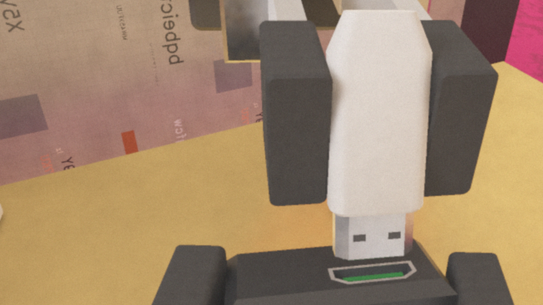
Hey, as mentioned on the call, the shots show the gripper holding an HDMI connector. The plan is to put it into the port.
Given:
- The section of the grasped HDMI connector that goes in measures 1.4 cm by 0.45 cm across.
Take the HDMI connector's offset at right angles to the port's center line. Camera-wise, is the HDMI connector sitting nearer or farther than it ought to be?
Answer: nearer
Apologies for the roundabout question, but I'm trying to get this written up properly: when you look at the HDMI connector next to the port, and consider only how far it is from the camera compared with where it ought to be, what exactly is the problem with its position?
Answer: It's too close to the camera
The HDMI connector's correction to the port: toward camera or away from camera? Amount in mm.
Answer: Away from camera, 1.7 mm.
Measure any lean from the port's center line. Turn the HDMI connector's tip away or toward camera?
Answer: toward
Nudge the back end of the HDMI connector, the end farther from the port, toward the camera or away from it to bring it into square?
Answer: Away from it
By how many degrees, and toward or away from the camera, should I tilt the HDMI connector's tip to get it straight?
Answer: 2 degrees, toward the camera.
